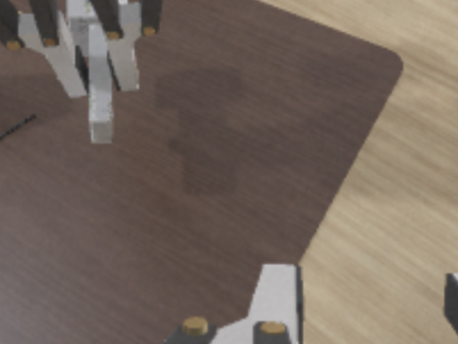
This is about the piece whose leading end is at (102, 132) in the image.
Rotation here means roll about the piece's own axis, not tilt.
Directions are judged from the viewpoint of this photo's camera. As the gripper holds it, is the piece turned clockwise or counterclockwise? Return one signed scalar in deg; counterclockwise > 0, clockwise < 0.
-9
